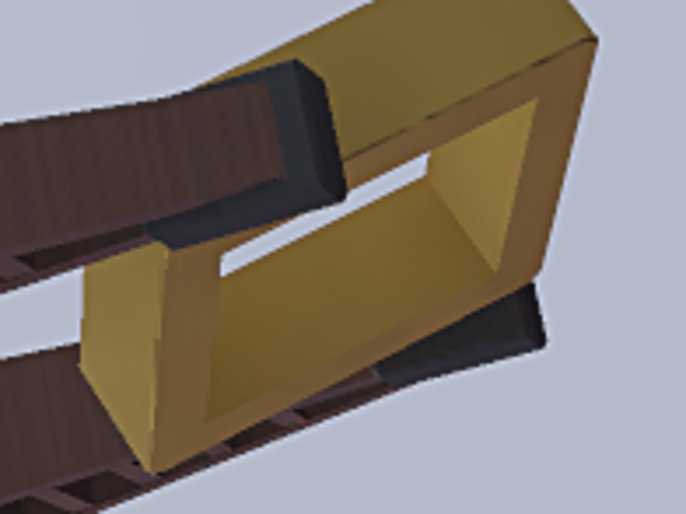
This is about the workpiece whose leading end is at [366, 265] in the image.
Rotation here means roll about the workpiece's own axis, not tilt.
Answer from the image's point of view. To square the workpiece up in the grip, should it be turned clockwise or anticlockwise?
Anticlockwise
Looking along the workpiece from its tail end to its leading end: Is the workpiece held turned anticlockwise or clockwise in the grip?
Anticlockwise
